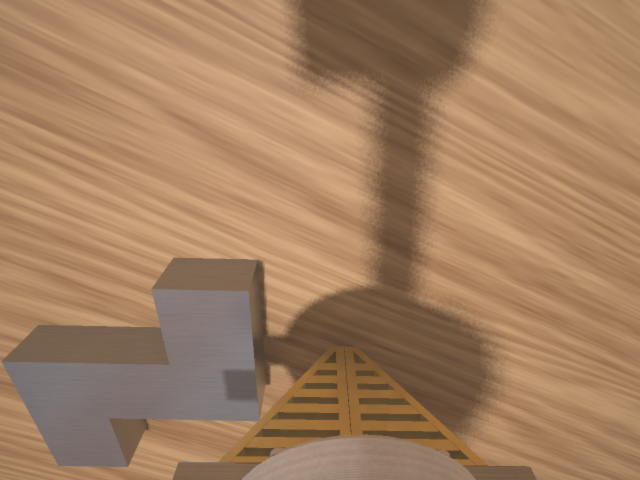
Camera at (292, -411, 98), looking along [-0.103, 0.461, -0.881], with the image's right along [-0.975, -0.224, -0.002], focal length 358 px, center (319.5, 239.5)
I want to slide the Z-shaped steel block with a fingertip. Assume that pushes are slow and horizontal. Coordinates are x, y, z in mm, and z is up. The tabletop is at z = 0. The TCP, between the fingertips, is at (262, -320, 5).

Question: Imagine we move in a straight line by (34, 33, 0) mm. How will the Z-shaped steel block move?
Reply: It slides, and turns clockwise by about 20° (seen from above).
